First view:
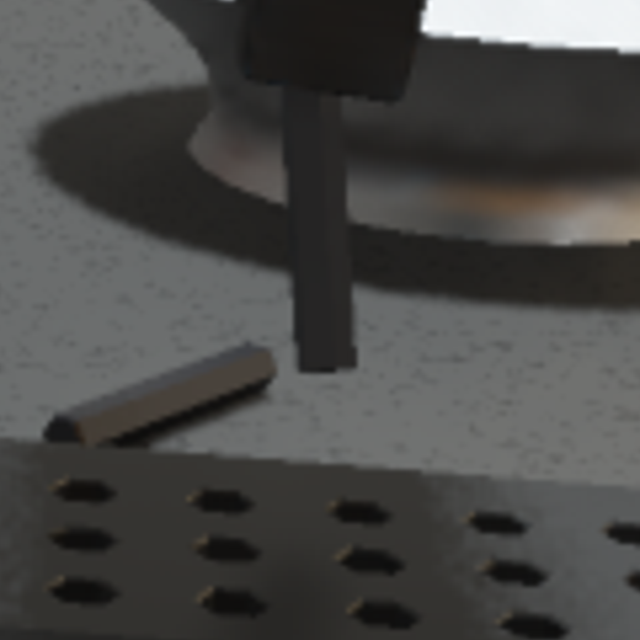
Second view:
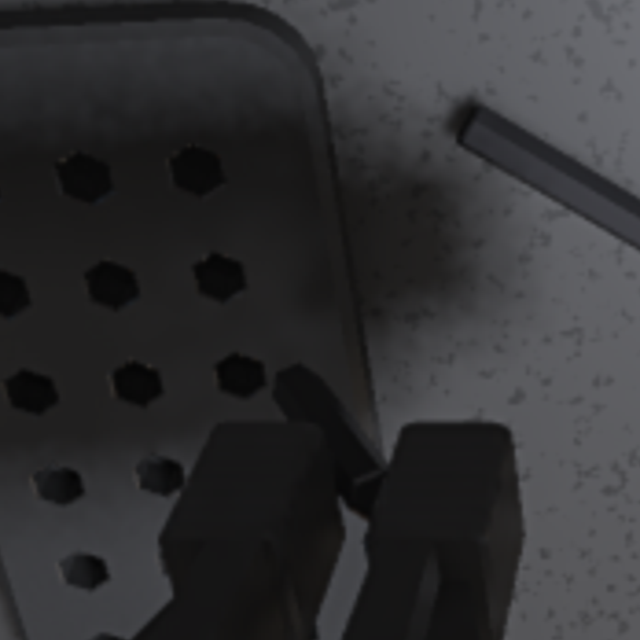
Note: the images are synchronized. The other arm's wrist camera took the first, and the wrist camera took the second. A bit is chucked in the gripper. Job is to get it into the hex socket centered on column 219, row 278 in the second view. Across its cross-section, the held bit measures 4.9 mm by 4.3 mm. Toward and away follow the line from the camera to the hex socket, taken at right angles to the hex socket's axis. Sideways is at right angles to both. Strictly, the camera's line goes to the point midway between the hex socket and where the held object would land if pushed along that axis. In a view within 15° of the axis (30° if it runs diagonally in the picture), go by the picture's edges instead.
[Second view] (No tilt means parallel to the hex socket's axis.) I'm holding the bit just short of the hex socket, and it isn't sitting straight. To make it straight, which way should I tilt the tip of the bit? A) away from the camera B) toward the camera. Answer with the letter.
B
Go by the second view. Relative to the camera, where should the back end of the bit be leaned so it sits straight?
Away from the camera
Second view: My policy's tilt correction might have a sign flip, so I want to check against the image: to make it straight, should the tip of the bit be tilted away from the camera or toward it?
The tip should be tilted toward the camera.
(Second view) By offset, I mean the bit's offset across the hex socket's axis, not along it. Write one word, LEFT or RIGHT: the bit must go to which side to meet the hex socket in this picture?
LEFT
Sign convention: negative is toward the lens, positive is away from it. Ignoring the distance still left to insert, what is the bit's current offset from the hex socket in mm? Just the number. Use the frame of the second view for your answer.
4.6
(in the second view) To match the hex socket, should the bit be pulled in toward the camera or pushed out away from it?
Pulled in
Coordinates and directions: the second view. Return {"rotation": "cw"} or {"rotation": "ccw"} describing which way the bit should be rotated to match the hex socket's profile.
{"rotation": "ccw"}
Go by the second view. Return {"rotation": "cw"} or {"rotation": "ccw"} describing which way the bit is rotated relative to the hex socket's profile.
{"rotation": "cw"}
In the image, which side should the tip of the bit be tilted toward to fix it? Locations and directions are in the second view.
Right
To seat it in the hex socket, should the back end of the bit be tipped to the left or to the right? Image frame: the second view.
left
